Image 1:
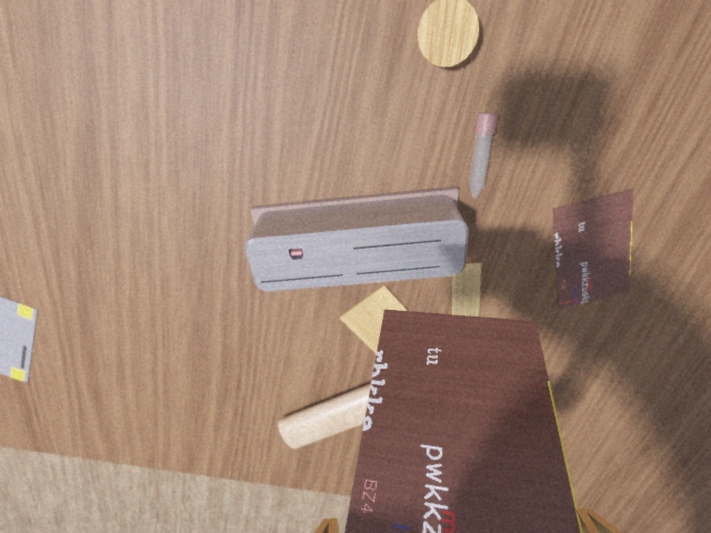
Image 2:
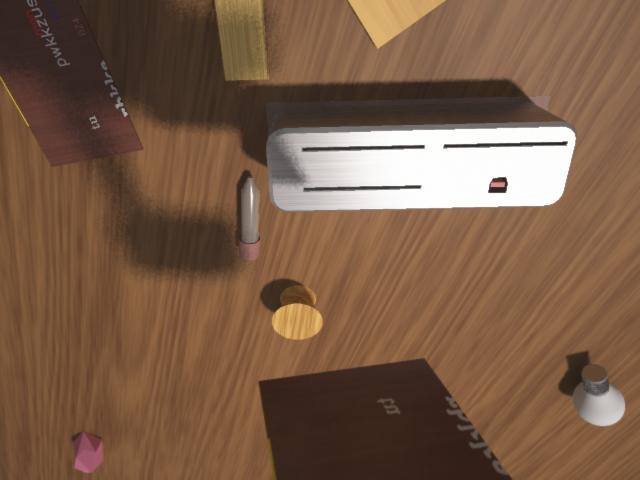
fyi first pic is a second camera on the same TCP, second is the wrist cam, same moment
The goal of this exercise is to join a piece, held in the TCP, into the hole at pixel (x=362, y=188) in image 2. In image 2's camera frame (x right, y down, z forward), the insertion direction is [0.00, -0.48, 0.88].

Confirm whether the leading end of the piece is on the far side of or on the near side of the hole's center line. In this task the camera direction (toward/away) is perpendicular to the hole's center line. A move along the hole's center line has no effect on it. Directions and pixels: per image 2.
Far side
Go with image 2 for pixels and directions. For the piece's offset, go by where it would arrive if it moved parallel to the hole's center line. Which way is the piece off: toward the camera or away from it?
Away from the camera, 21 mm.
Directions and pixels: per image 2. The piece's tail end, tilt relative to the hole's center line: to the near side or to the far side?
Near side
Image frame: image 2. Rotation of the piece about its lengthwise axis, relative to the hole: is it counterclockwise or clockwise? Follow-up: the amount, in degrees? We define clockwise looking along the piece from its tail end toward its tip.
1° clockwise
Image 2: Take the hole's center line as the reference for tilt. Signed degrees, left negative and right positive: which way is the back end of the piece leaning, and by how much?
+13°
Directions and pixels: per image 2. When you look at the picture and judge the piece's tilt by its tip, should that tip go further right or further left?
The tip should go further right.
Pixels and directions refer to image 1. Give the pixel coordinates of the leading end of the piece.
[456, 315]
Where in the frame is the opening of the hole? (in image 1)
[397, 244]
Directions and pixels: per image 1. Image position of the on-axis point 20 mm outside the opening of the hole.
[400, 262]
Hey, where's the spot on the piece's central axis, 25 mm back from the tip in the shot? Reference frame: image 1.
[457, 373]
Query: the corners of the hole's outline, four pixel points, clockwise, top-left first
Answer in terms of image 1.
[354, 247], [439, 240], [439, 242], [355, 249]
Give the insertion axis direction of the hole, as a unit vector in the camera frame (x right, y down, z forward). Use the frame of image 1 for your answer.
[0.00, -0.55, 0.84]
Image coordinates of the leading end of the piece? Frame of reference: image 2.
[343, 369]
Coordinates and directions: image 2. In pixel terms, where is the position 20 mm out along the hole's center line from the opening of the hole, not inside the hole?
[366, 205]
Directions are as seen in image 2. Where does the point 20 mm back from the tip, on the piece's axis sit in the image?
[362, 412]
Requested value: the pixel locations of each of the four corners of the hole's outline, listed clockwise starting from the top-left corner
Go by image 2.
[306, 188], [418, 185], [418, 188], [306, 190]
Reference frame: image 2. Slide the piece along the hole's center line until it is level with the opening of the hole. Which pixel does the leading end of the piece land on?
[333, 232]
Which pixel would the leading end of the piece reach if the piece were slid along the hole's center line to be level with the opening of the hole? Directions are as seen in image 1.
[419, 208]
